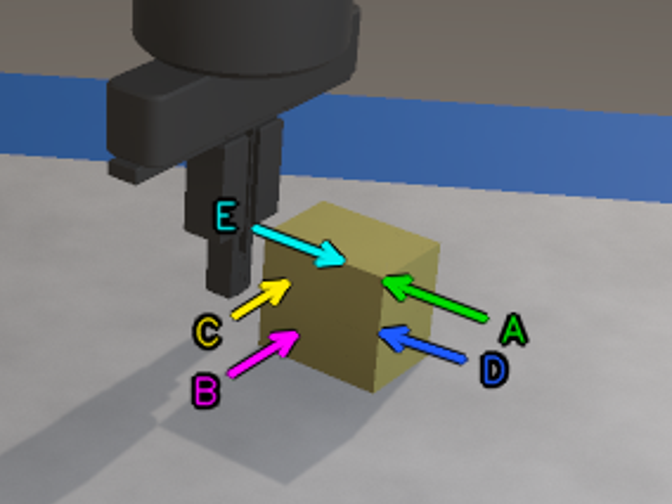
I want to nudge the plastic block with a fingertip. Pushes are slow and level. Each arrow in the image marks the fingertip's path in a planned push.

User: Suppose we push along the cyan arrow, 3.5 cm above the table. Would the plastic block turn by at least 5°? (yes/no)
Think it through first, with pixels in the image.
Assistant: The push goes from [255, 228] to [339, 260].
In the image, it goes mostly right.
The center of mass is at [347, 295]. Projected to the push's height, it's at [350, 264].
The push's line passes through the center of mass.
Pushing right, through the center of mass, slides it with almost no turn.
Answer: no
